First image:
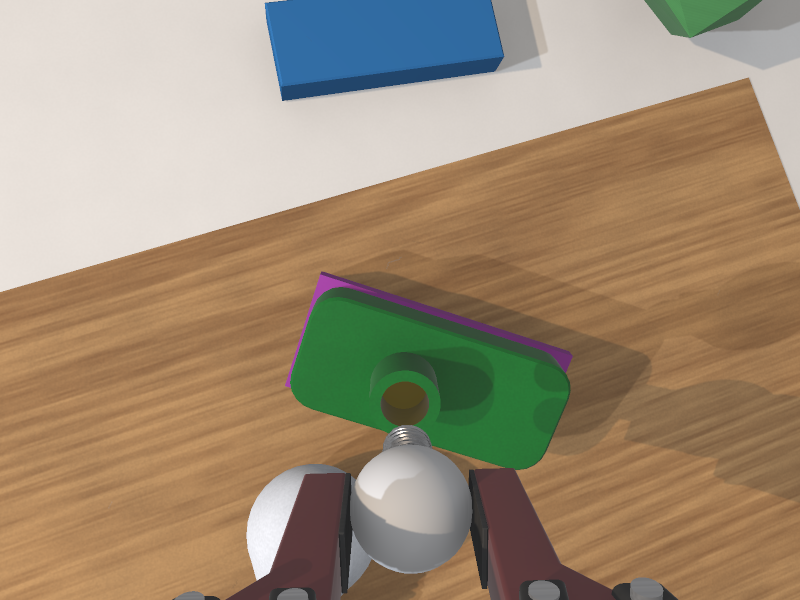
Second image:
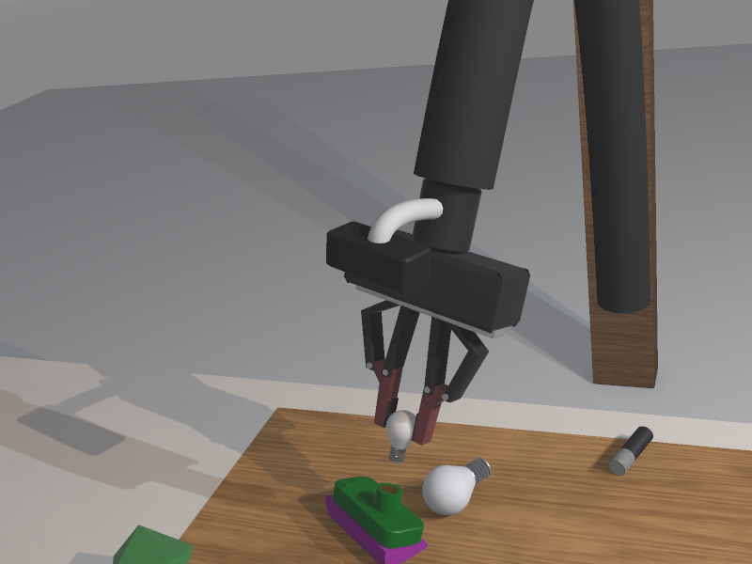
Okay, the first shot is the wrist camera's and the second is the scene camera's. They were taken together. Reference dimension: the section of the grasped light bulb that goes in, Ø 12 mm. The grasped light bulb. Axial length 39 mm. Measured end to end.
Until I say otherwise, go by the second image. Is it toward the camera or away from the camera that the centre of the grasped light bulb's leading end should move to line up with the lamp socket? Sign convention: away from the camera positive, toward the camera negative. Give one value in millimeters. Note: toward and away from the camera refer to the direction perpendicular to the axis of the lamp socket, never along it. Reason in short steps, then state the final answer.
The second image: leading end at (396, 460), lamp socket at (389, 489)
The first image: leading end at (407, 446), lamp socket at (404, 404)
Let g be the gap along the axis, d the offset away from the second image's camera, and s the offset to the right in the second image
s ≈ 0.4 mm
In the second image it looks 21.4 mm out along the axis: 0.9 g + 0.44 d = 21.4
In the first image it looks 10.1 mm out along the axis: 0.4 g + 0.81 d + 0.42 s = 10.1
Solving: g = 23.4 mm, d = 0.7 mm
Answer: -0.7
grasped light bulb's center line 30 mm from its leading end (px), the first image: (411, 516)
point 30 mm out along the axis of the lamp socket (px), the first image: (408, 456)
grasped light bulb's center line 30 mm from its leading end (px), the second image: (403, 423)
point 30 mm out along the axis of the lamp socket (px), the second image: (397, 452)
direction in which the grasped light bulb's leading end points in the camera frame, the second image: [-0.18, 0.96, 0.23]
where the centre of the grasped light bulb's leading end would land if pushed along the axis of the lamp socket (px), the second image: (390, 488)
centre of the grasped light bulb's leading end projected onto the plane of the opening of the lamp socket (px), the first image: (404, 406)

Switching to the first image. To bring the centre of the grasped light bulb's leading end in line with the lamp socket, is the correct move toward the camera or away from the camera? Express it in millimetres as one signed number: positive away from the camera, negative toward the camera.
-0.7

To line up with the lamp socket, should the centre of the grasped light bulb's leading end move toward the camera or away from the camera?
toward
